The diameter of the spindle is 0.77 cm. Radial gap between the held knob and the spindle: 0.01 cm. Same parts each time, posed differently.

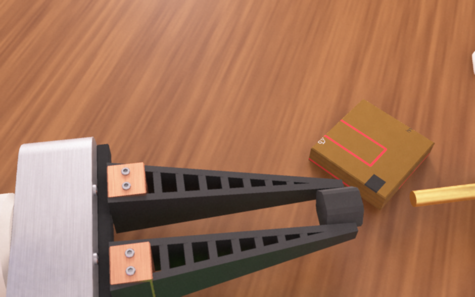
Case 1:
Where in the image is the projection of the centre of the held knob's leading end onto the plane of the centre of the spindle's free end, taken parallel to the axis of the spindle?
(413, 199)
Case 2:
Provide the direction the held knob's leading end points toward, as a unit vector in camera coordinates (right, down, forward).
[0.99, -0.11, 0.12]

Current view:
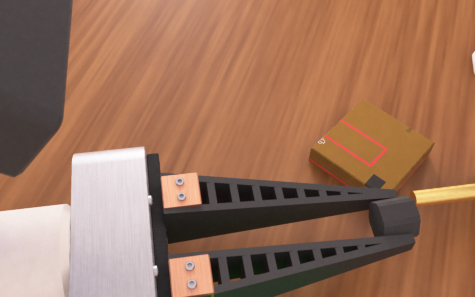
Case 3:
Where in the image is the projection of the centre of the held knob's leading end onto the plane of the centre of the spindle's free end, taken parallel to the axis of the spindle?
(419, 214)
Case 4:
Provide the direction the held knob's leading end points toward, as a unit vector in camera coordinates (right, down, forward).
[0.98, -0.15, 0.12]

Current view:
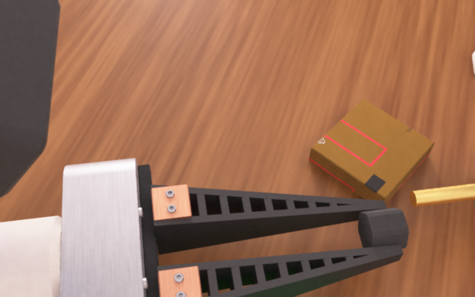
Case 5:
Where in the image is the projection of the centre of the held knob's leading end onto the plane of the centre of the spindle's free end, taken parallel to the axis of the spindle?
(418, 225)
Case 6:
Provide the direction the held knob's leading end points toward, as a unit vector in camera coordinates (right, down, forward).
[0.99, -0.11, 0.12]

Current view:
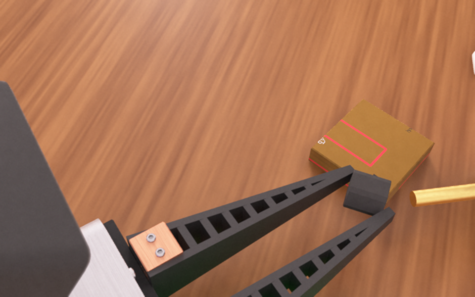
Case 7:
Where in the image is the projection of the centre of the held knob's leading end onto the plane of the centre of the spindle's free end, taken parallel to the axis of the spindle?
(414, 195)
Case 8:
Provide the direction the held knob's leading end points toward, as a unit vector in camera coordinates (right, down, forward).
[0.94, 0.30, -0.15]

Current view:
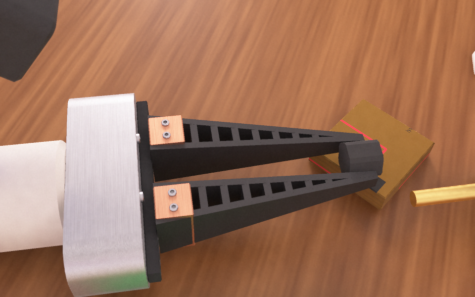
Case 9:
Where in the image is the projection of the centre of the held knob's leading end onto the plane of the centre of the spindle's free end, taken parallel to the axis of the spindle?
(391, 155)
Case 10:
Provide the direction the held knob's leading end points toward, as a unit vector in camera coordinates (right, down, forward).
[0.99, -0.10, 0.12]

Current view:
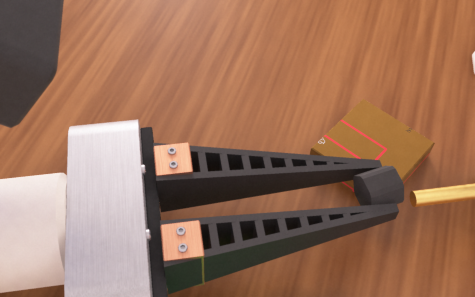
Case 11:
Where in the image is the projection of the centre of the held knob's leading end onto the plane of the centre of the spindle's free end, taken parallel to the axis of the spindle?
(406, 182)
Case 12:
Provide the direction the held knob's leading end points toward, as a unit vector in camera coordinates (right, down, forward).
[0.94, -0.28, 0.17]

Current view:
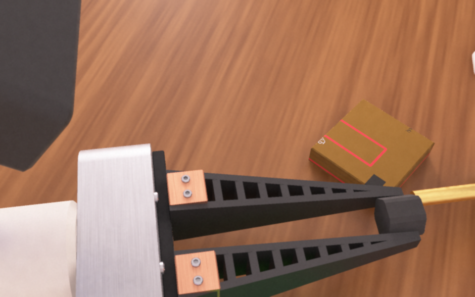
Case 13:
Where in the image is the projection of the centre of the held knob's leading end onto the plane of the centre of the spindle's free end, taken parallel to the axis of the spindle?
(419, 213)
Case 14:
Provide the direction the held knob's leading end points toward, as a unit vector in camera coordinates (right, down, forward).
[0.99, -0.10, 0.12]

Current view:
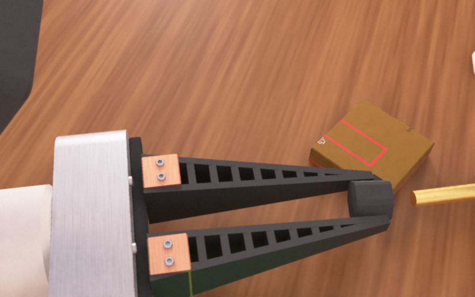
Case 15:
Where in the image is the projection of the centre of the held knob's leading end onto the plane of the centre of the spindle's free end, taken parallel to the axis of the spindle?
(412, 196)
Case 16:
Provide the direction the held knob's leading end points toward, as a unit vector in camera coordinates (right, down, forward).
[1.00, -0.02, 0.04]
